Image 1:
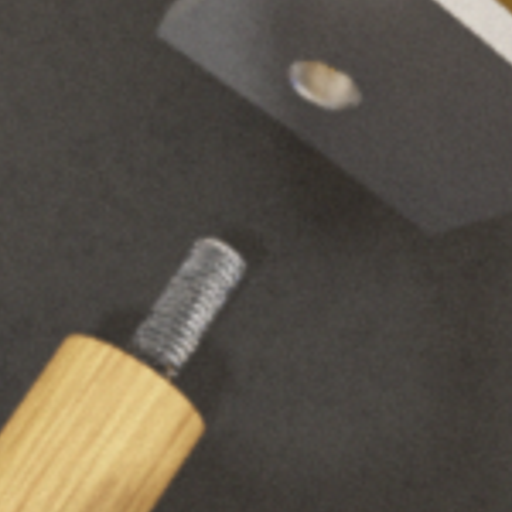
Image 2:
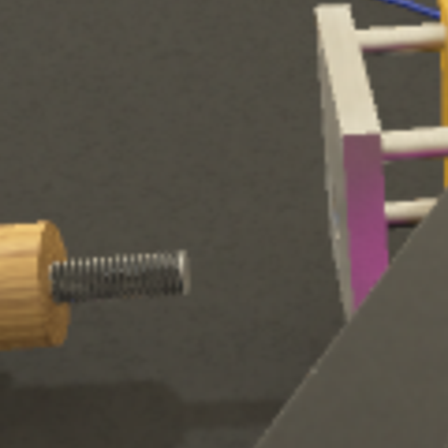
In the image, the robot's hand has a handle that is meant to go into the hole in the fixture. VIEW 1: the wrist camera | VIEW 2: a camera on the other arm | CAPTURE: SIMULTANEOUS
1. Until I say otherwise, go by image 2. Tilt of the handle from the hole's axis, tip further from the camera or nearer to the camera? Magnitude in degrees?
Nearer, 7 degrees

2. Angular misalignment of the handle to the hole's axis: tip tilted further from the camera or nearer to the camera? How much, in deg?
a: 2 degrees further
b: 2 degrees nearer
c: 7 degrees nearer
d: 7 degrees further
c

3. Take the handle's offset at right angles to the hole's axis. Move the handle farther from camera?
No

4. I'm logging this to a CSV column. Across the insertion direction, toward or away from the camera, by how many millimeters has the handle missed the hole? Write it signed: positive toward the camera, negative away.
-4
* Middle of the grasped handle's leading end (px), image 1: (222, 255)
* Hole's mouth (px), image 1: (324, 85)
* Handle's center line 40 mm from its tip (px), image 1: (62, 491)
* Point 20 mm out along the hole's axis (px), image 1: (268, 200)
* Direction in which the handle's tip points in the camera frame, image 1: [0.56, -0.81, 0.14]
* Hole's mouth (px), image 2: (335, 213)
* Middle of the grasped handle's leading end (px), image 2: (186, 272)
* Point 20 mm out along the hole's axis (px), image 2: (220, 224)
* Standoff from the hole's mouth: 27 mm
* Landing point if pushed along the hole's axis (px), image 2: (338, 257)
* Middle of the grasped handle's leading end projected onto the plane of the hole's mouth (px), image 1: (296, 104)

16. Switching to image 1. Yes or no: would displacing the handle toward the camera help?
Yes

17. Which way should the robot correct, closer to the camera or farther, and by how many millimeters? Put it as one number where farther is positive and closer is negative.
-8 mm
